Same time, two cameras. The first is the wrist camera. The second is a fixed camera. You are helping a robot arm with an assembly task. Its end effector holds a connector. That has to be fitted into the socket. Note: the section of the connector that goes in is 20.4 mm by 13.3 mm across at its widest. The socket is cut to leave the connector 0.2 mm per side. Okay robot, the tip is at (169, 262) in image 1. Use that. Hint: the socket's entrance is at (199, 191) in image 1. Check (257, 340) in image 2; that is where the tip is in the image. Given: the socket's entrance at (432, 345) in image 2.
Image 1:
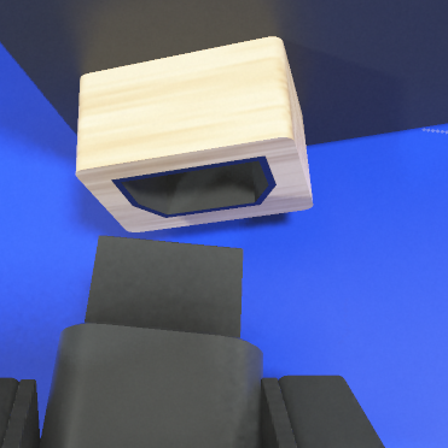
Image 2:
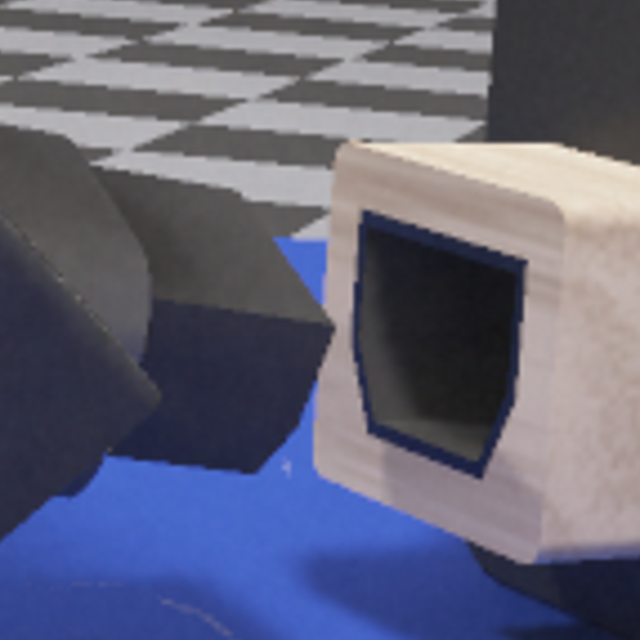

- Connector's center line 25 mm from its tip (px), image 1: (152, 435)
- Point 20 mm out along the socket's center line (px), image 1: (205, 319)
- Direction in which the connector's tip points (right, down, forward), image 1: [0.10, -0.82, 0.56]
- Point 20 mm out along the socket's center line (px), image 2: (170, 354)
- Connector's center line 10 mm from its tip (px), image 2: (122, 320)
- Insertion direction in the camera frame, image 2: [0.78, 0.02, 0.62]
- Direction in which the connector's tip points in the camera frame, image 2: [0.80, 0.18, 0.57]
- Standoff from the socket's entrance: 10.9 mm
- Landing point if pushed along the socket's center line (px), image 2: (395, 336)
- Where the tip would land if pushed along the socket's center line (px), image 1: (168, 196)

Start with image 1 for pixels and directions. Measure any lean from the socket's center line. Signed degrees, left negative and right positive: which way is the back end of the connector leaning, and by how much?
-6°

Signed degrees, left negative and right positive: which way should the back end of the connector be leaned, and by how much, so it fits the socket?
+6°

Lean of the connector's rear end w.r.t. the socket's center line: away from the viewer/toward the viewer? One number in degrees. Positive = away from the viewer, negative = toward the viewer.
-8

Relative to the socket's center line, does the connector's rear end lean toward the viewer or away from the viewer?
Toward

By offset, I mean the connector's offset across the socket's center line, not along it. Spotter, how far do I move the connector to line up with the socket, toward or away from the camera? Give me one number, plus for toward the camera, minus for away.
+1.6 mm

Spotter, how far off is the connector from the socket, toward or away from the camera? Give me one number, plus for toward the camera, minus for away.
-1.6 mm

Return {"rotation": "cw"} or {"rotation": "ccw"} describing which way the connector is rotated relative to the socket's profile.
{"rotation": "cw"}

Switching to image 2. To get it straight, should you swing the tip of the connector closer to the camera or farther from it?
farther

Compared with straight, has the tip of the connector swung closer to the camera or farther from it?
closer
